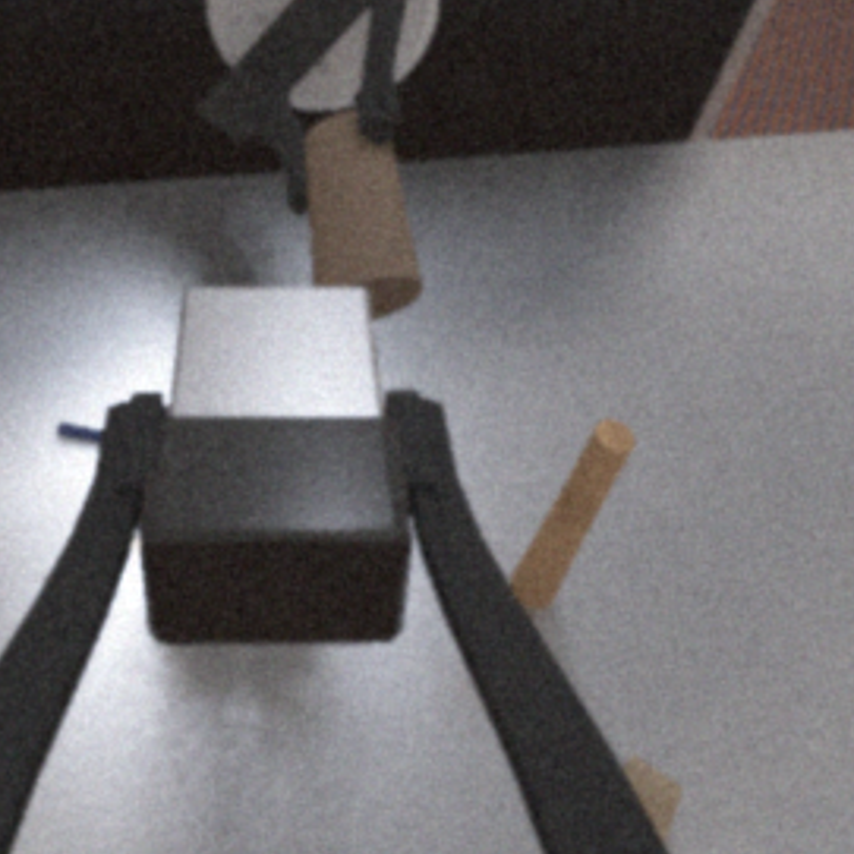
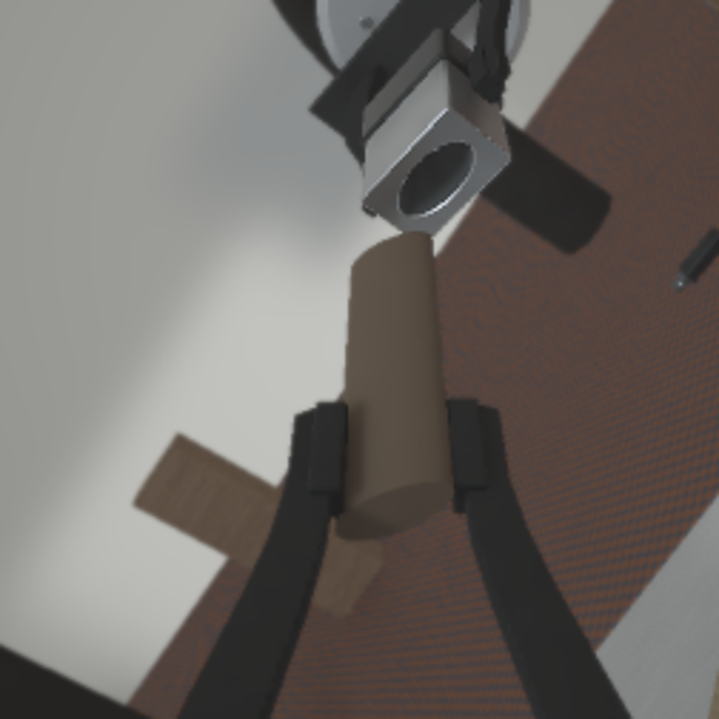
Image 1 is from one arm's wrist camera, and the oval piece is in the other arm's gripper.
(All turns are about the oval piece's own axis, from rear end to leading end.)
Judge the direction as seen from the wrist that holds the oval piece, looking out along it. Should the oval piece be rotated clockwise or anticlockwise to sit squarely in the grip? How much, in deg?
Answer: 29 degrees clockwise
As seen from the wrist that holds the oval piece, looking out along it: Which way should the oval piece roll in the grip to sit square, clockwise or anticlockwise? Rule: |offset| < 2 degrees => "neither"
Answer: clockwise
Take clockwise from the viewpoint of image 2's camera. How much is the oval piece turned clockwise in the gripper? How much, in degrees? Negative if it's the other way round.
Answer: -29
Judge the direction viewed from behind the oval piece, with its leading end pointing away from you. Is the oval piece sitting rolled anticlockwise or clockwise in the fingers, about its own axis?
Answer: anticlockwise
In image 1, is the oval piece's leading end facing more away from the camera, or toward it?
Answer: toward
